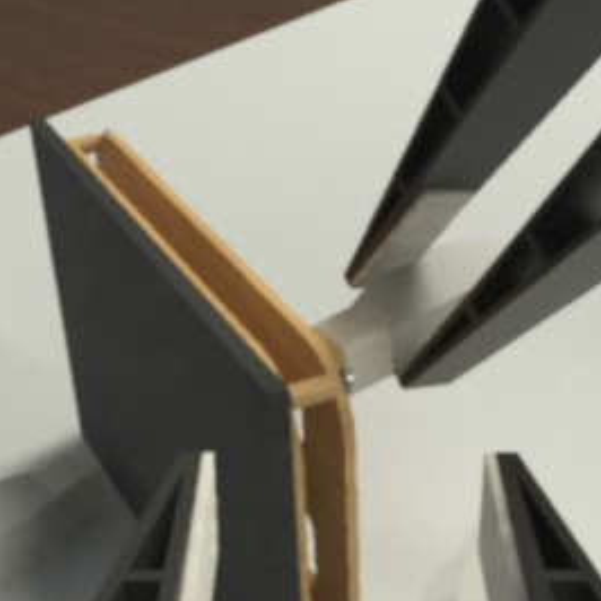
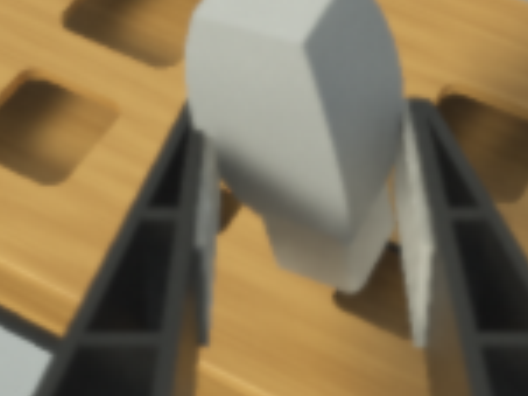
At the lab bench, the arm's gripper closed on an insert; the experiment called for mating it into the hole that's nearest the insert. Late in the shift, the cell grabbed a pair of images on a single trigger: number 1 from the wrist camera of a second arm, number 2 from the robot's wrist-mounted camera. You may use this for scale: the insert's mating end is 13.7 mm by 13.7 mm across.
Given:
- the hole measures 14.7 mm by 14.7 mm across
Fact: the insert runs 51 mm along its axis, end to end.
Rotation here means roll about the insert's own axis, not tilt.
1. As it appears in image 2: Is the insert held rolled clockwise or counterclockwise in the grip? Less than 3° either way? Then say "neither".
clockwise
